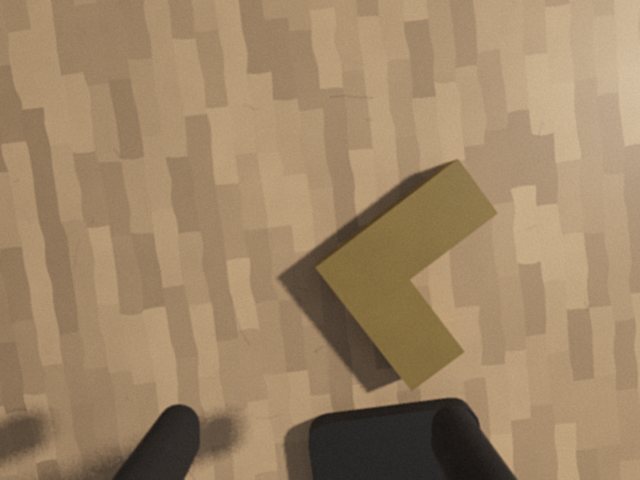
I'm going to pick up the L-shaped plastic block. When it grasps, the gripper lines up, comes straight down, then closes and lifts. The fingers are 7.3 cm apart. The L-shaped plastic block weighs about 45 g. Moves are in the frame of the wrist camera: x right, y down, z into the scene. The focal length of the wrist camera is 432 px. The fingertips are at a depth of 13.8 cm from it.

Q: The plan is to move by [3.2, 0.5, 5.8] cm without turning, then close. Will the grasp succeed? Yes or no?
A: No

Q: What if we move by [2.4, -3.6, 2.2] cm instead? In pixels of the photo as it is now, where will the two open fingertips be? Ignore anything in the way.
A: [282, 305] and [478, 306]
